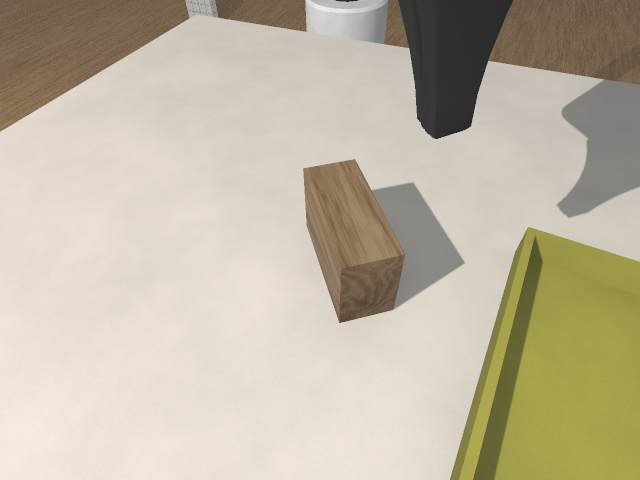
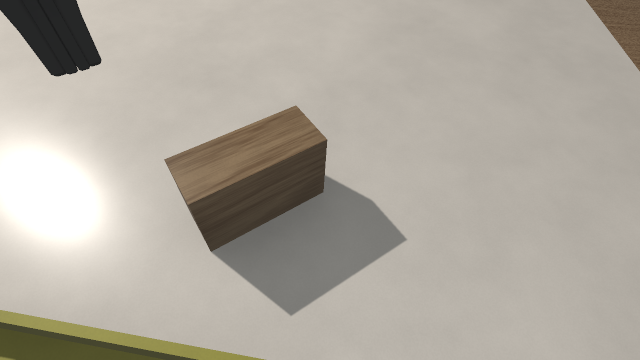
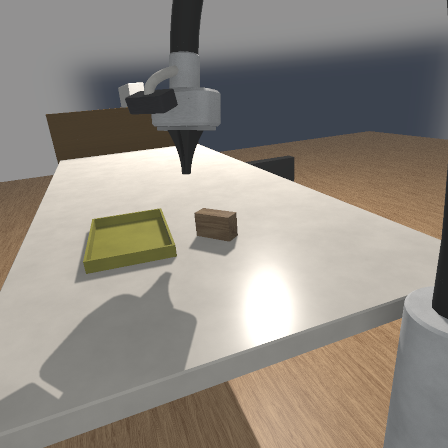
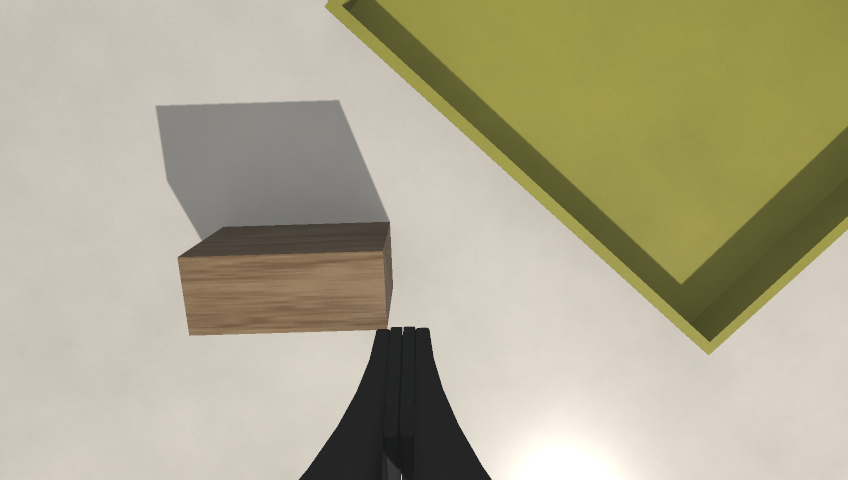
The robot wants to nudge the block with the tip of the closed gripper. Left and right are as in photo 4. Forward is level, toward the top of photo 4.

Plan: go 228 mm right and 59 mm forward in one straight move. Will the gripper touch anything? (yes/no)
no
